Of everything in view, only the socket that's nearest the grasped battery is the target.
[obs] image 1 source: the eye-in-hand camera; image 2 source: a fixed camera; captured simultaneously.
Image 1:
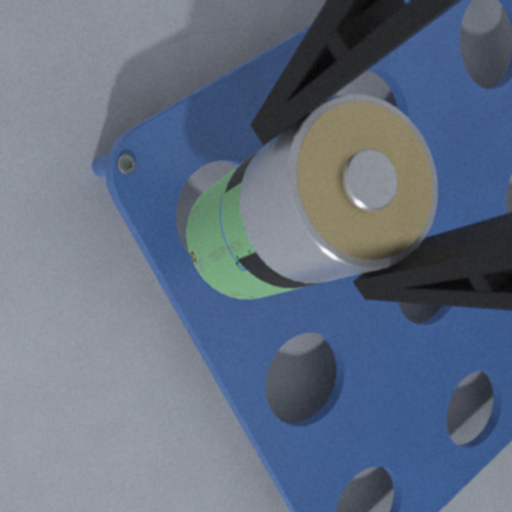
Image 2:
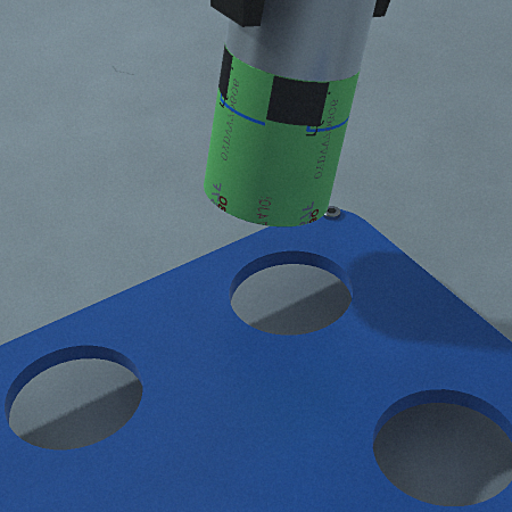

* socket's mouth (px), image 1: (226, 217)
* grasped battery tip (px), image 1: (244, 238)
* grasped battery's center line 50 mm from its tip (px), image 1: (368, 181)
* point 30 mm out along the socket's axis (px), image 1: (295, 221)
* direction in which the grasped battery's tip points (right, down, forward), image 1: [-0.40, 0.00, 0.92]
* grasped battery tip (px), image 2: (266, 194)
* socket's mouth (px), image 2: (290, 291)
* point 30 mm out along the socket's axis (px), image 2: (285, 177)
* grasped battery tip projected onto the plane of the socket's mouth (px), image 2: (270, 270)
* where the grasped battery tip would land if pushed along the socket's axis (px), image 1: (200, 234)
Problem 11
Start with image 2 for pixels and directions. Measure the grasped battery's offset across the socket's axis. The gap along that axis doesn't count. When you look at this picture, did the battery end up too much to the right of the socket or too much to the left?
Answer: left
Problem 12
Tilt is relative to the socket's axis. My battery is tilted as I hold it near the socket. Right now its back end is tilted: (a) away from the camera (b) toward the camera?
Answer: a
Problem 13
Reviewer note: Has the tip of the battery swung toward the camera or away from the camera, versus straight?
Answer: The tip has swung 8° toward the camera.
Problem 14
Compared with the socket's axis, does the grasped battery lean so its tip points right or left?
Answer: left
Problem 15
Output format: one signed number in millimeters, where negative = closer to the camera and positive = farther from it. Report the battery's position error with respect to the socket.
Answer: 7
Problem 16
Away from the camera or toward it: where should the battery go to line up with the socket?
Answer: Toward it
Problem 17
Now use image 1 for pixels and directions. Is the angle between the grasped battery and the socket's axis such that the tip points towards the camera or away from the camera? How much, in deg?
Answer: away, 9 deg
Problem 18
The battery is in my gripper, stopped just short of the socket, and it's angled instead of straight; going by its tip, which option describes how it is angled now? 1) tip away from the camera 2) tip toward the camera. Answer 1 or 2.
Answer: 1
